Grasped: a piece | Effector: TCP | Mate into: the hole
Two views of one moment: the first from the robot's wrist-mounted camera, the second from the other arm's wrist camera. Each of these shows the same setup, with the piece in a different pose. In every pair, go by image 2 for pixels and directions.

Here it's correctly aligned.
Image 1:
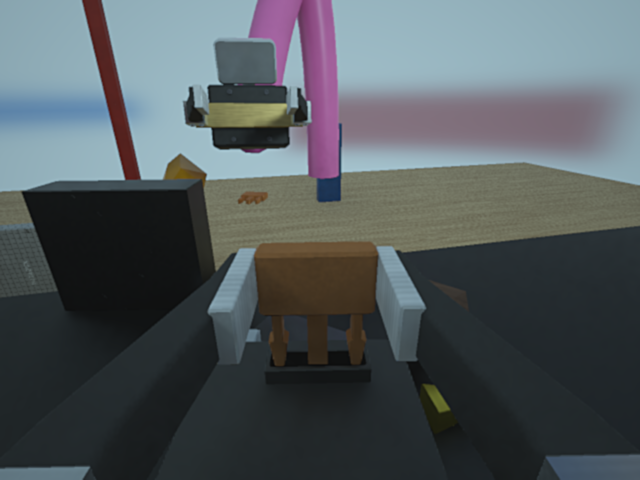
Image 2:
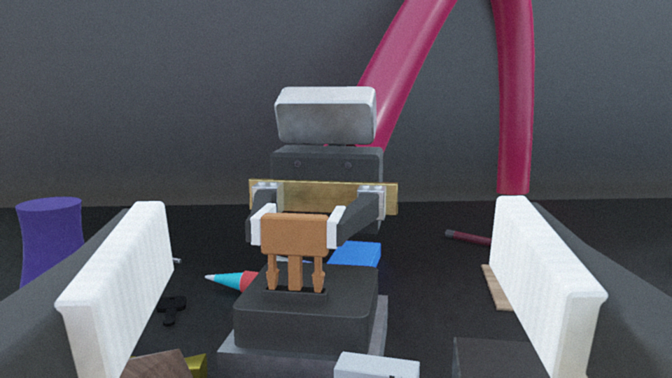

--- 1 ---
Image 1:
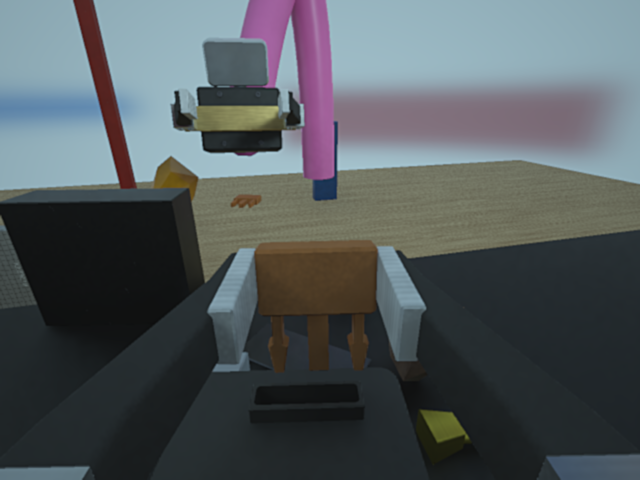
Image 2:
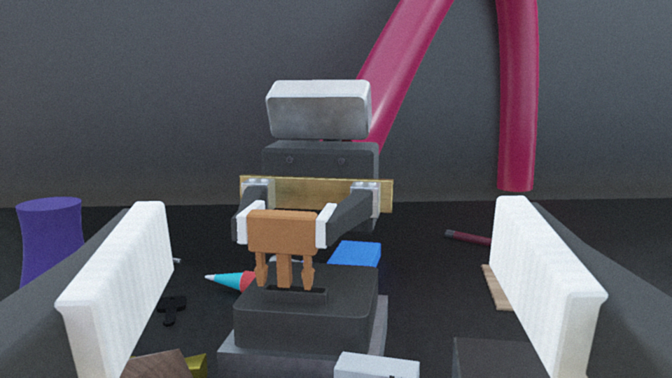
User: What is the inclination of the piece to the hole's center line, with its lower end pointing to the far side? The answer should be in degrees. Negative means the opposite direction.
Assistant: 7.4
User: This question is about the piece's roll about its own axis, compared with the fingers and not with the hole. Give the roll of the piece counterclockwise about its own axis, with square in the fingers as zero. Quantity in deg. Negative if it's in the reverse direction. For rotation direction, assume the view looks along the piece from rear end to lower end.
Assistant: 0.0
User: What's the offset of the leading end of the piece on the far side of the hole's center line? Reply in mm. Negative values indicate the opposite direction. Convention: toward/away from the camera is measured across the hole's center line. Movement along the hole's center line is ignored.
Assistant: -6
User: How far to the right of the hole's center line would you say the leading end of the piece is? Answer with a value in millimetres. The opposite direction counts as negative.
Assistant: -6
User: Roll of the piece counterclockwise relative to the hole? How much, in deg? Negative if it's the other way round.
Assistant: -0.6
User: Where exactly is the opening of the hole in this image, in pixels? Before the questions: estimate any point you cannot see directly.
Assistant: [295, 288]

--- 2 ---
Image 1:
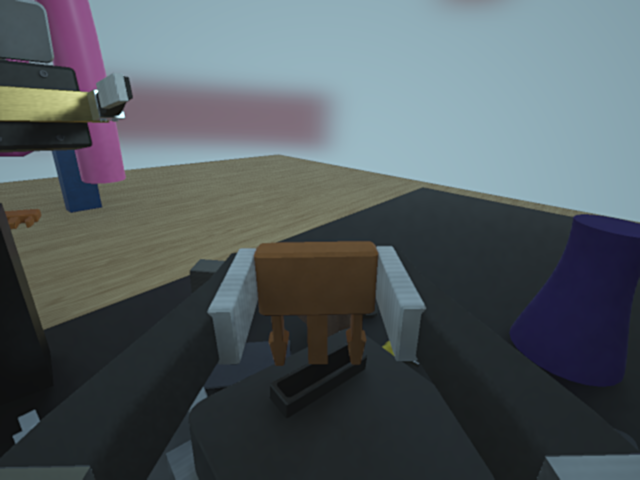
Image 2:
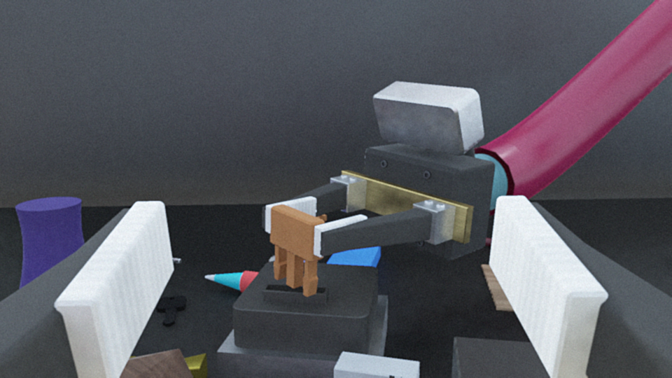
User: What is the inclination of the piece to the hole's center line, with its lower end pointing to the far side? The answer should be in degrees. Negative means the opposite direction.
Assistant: 3.1
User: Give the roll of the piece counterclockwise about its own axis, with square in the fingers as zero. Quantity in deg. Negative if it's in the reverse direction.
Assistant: 0.0
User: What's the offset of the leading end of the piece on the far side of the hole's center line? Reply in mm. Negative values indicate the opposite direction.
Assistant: -2
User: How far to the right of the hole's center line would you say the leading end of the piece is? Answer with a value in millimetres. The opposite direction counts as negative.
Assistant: 0
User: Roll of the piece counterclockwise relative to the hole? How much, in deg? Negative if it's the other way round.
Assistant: -38.4
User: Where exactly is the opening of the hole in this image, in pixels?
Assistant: [295, 288]

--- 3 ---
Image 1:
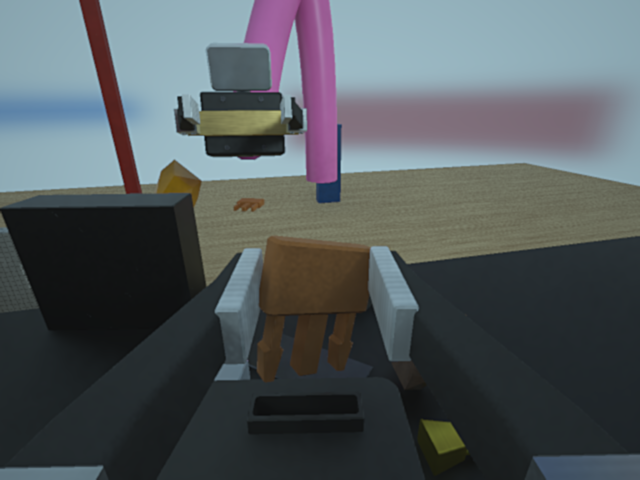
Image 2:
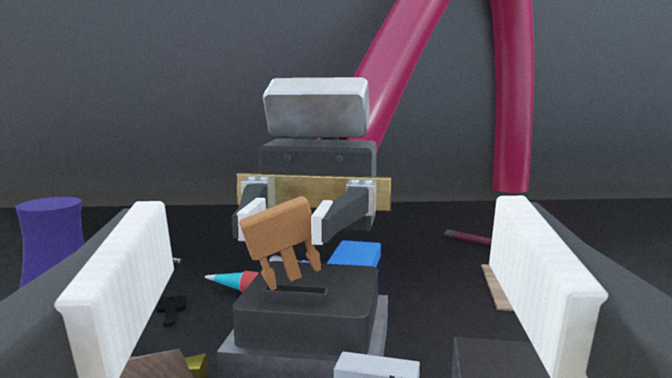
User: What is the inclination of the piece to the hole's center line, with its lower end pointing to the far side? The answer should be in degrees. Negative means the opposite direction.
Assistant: 11.8
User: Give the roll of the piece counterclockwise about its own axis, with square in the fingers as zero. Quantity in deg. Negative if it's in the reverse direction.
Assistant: 30.3
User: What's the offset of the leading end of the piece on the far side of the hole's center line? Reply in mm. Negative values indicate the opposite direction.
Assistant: -5
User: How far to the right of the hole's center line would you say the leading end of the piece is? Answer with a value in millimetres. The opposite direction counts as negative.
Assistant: 0
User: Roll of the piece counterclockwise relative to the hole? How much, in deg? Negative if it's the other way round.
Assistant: 28.9
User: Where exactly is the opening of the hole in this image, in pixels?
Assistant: [295, 288]

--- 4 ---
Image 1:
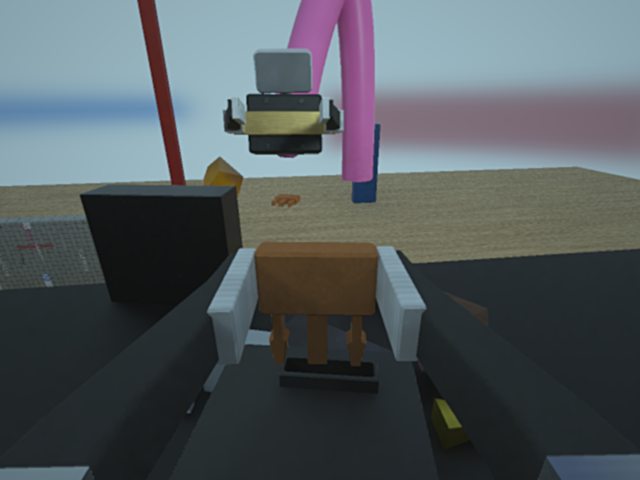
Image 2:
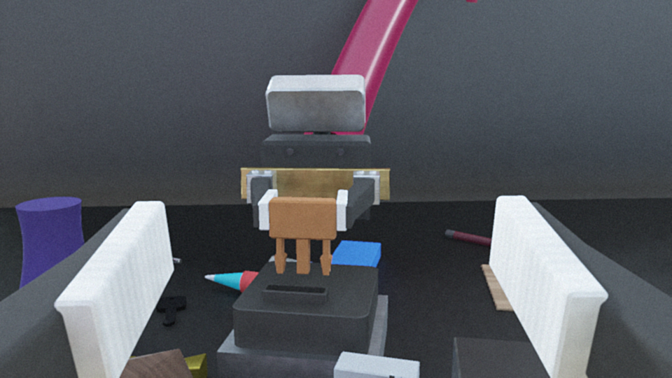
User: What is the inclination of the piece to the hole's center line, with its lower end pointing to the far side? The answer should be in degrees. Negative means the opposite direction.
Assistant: 0.0
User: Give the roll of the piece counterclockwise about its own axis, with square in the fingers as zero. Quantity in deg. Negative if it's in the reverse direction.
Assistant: -3.4
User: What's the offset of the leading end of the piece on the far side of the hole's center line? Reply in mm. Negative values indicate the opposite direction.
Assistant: 4
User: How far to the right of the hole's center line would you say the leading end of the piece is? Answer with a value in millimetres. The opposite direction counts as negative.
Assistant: 4
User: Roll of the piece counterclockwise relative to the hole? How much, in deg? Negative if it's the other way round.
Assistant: 3.0
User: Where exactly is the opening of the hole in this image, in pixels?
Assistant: [295, 288]

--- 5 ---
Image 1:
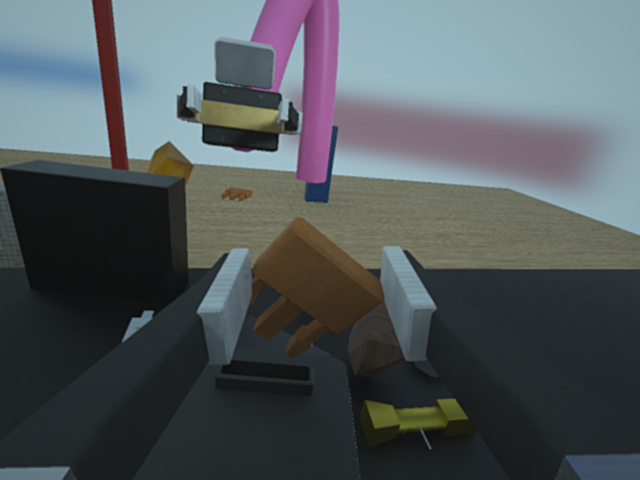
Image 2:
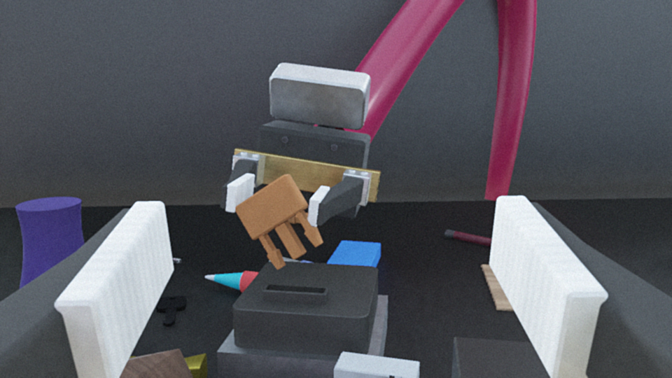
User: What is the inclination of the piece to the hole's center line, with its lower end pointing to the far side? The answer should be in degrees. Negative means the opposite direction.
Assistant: -19.0
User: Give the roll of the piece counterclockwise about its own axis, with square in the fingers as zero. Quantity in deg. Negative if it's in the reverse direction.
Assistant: -9.3
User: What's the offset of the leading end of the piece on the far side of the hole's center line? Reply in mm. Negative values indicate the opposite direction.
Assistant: 0
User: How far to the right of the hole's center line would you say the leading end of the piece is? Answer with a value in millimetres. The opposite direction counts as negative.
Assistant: 3
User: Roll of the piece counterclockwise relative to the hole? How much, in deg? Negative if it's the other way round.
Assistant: -4.0
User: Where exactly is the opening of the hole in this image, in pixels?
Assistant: [295, 288]
